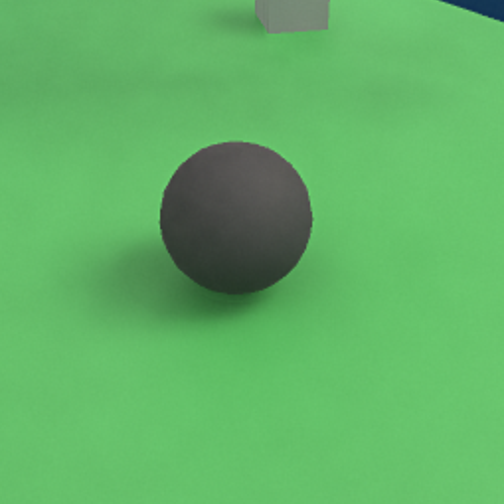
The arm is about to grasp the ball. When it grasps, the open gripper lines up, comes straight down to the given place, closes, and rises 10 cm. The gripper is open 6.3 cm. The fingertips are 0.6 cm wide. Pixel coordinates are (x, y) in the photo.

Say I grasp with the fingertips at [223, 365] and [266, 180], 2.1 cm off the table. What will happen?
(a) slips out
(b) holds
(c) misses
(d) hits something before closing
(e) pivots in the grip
d
